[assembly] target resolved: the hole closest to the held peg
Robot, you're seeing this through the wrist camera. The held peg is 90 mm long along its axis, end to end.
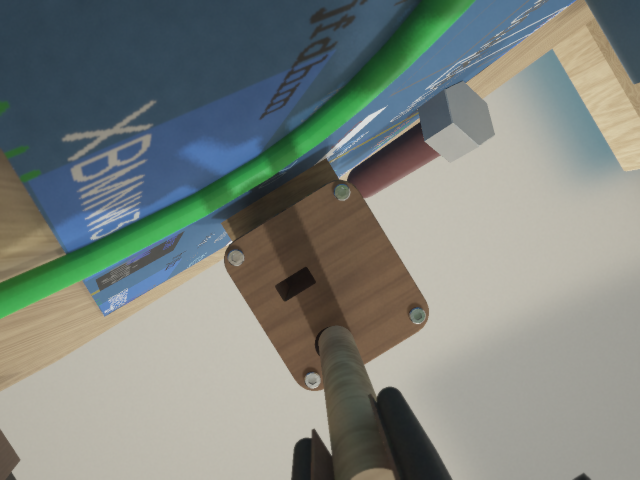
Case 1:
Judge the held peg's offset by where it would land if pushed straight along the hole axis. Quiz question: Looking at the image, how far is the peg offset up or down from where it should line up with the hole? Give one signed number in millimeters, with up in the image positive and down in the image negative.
+0.8 mm
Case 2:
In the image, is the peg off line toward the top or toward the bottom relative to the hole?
Toward the top
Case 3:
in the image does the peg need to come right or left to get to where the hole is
left
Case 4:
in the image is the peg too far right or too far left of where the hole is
too far right
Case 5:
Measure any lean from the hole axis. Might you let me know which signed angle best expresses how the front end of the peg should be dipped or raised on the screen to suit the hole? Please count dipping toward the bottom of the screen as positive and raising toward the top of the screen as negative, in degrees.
+2°
